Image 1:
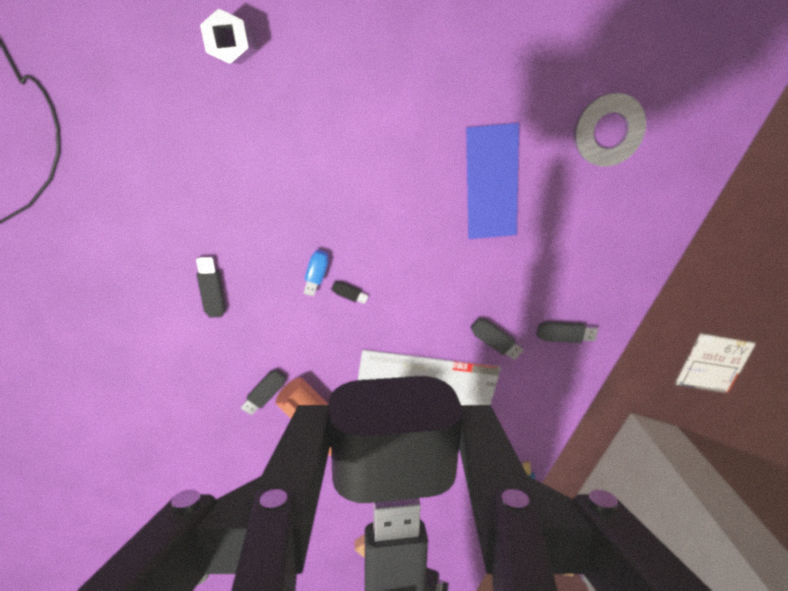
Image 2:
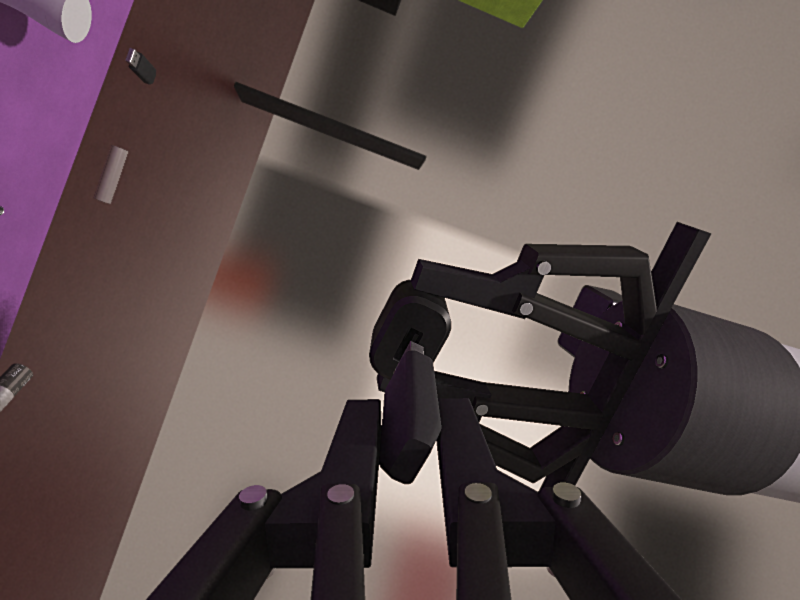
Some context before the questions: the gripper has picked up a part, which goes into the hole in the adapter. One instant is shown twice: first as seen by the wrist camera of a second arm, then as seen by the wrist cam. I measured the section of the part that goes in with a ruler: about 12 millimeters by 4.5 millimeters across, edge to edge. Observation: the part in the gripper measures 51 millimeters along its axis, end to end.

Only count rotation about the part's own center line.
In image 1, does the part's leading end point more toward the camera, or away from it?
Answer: toward

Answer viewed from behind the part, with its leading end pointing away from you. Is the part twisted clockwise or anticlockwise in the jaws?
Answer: clockwise

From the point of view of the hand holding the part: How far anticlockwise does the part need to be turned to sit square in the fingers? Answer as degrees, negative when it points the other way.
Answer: 27

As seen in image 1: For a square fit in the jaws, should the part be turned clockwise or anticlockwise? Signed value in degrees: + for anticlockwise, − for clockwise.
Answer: -27

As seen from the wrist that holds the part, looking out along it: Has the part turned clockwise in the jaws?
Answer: yes
